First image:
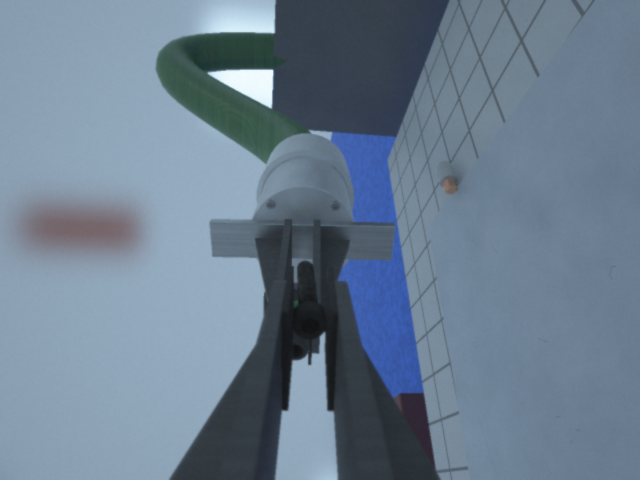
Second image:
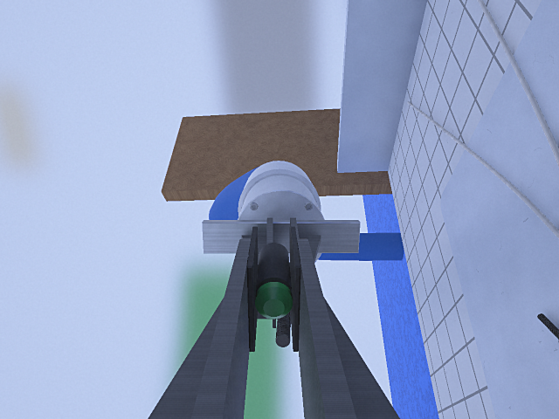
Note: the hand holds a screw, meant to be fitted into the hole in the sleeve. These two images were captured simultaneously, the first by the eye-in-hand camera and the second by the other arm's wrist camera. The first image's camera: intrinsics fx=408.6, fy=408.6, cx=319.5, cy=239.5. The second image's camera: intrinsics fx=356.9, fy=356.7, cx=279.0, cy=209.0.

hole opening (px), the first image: (295, 351)
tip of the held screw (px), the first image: (305, 267)
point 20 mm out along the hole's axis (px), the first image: (292, 396)
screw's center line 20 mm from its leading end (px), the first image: (307, 301)
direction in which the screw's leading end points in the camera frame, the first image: [-0.07, -0.35, 0.93]
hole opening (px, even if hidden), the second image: (273, 255)
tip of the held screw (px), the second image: (282, 341)
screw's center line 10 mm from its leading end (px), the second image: (283, 323)
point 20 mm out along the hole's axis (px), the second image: (273, 229)
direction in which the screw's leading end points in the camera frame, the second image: [-0.04, 0.27, -0.96]
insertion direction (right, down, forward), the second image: [0.01, 0.34, -0.94]
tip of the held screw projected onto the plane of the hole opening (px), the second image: (283, 346)
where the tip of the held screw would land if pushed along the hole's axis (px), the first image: (305, 264)

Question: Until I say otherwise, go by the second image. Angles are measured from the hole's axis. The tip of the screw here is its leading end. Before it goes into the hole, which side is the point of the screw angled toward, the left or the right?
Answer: It's angled toward the left.

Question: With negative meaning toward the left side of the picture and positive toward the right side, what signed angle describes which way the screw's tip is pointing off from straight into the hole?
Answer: -3°

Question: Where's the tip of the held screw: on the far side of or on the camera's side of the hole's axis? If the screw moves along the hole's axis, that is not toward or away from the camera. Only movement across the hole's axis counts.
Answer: far side

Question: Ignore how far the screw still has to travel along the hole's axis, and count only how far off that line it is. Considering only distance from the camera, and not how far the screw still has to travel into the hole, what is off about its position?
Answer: It is too far from the camera

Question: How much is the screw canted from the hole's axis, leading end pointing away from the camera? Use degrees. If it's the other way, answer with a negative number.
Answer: -4

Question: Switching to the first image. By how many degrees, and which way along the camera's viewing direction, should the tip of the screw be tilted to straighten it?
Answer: 4° toward the camera

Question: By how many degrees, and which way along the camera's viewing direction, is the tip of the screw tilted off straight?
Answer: 4° away from the camera
